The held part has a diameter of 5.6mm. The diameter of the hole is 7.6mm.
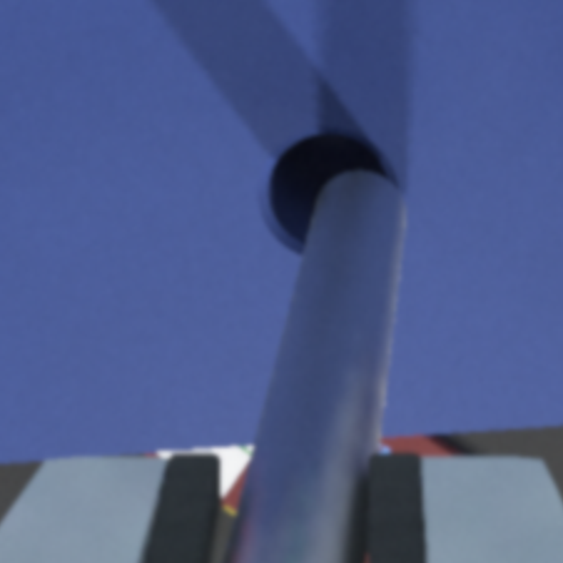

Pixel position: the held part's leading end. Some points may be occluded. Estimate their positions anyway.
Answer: [360, 213]
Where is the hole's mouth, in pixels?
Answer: [328, 194]
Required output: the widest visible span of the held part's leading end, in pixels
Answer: 91 px
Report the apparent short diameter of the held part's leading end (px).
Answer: 84 px
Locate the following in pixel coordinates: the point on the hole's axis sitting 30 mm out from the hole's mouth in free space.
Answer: [306, 442]
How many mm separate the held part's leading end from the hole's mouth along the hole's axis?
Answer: 1.4 mm
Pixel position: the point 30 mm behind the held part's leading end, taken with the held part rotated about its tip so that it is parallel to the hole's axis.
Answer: [353, 475]
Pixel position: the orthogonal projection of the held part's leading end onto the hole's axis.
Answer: [327, 202]
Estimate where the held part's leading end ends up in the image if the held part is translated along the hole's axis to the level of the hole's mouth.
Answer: [361, 205]
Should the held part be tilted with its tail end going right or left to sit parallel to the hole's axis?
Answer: right
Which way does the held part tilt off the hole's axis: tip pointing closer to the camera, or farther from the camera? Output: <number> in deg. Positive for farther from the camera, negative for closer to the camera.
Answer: -4
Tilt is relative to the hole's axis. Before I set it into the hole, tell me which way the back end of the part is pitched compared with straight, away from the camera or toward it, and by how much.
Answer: Away from the camera by 4°
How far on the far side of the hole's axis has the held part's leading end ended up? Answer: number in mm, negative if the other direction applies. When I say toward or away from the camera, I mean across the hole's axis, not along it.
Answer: +0.6
